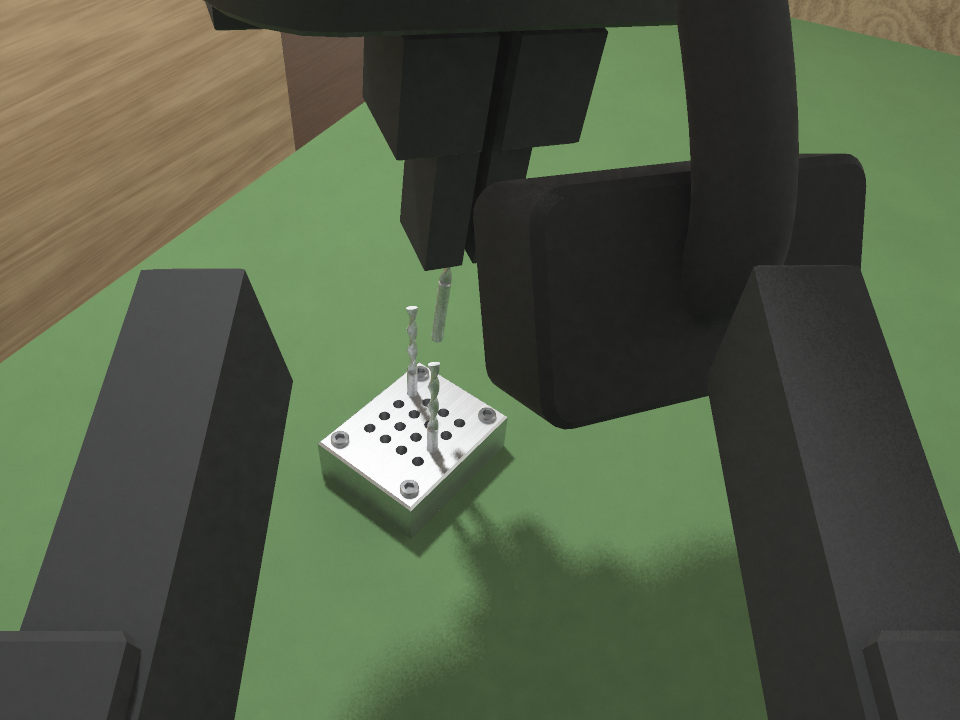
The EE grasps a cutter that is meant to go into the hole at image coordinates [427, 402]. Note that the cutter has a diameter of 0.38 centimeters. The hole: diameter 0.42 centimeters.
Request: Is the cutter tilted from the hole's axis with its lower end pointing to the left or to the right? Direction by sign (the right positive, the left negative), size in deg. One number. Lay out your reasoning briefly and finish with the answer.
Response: Lower end at (436, 338)
30 mm back along its center line: (446, 269)
If it were straight, that would be at (438, 265)
The difference has a component of 8.1 px to the right
At about 3.4 px/mm, that's 8.1 / 3.4 = 2.4 mm
Its top leans asin(2.4 / 30) = 5° that way, so its lower end points to the left
=> -5
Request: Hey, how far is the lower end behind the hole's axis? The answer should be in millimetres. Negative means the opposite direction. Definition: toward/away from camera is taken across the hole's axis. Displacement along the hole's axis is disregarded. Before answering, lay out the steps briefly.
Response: Lower end at (436, 338), hole at (427, 402)
Gap along the axis ≈ 39.6 mm
Pushed straight in, it lands at (434, 418)
Its miss has a component of 15.9 px toward the viewer
Scale that way ≈ 2.08 px/mm
Offset = 15.9 / 2.08 = 7.6 mm
=> -7.6
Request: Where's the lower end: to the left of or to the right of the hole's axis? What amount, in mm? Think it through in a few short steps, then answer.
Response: Lower end at (436, 338), hole at (427, 402)
Gap along the axis ≈ 39.6 mm
Pushed straight in, it lands at (434, 418)
Its miss has a component of 7.5 px to the right
Scale that way ≈ 2.76 px/mm
Offset = 7.5 / 2.76 = 2.7 mm
=> 2.7 mm right
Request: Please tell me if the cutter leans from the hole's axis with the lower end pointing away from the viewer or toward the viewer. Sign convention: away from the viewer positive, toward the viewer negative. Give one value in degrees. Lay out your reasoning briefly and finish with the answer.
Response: Lower end at (436, 338)
30 mm back along its center line: (446, 269)
If it were straight, that would be at (438, 265)
The difference has a component of 3.4 px toward the viewer
At about 2.11 px/mm, that's 3.4 / 2.11 = 1.6 mm
Its top leans asin(1.6 / 30) = 3° that way, so its lower end points away from the viewer
=> 3
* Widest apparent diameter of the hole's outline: 11 px
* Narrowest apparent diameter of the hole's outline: 8 px
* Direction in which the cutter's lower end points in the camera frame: [-0.15, 0.66, 0.74]
